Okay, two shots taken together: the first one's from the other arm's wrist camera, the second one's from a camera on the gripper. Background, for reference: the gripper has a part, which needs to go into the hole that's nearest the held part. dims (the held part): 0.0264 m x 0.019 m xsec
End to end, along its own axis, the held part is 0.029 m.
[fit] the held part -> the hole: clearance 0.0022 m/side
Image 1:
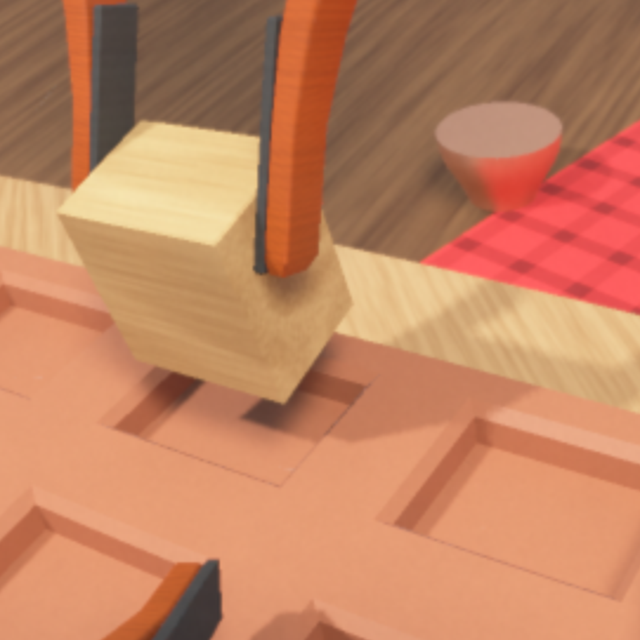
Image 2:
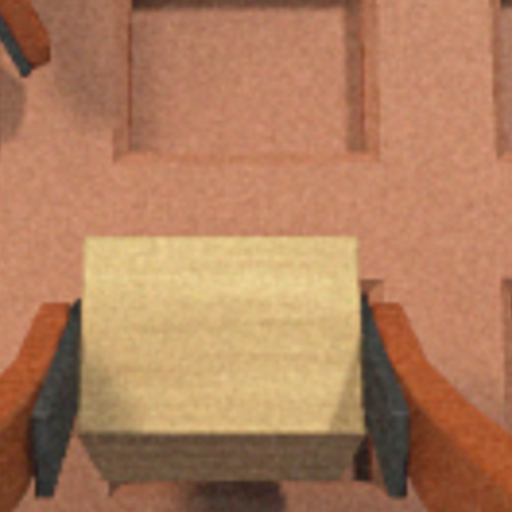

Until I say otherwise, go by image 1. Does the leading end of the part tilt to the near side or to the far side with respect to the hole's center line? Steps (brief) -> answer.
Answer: If it were straight, the part would be seen about 55° from end-on
It's seen about 48° from end-on
Its rear end leans 55 - 48 = 7° to the near side, so its leading end points to the far side
Final answer: Far side

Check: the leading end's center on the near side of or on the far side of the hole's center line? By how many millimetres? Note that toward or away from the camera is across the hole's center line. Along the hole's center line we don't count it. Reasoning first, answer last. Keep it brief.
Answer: Leading end at (243, 333), hole at (236, 398)
Gap along the axis ≈ 12.0 mm
Pushed straight in, it lands at (258, 398)
Its miss has a component of 5.7 px to the near side
Scale that way ≈ 4.14 px/mm
Offset = 5.7 / 4.14 = 1.4 mm
Final answer: Near side, 1.4 mm

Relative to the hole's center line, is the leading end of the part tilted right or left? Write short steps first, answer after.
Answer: Leading end at (243, 333)
20 mm back along its center line: (197, 230)
If it were straight, that would be at (216, 212)
The difference has a component of 22.7 px left
At about 7.64 px/mm, that's 22.7 / 7.64 = 3.0 mm
Its rear end leans asin(3.0 / 20) = 9° that way, so its leading end points right
Final answer: Right
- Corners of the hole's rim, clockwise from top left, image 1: (110, 419), (202, 331), (365, 376), (277, 476)
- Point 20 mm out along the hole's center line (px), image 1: (210, 287)
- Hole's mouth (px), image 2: (247, 387)
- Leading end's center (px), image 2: (221, 396)
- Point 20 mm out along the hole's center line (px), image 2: (249, 386)
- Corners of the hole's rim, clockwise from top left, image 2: (124, 292), (370, 292), (374, 484), (122, 484)
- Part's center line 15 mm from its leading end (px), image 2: (221, 367)
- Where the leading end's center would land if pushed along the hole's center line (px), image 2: (222, 396)
